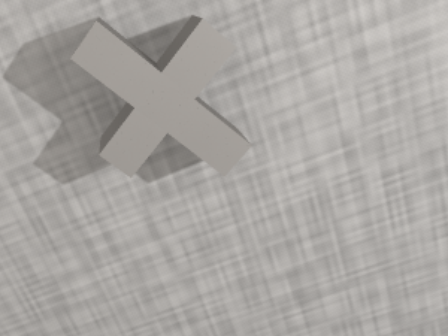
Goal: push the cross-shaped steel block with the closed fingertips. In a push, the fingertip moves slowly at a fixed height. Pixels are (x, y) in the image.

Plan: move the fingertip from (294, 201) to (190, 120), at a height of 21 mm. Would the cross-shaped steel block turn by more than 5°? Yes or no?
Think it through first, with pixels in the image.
In the image, it goes mostly left.
The center of mass is at (161, 96).
The push's line passes through the center of mass.
Pushing left, through the center of mass, slides it with almost no turn.
Answer: No
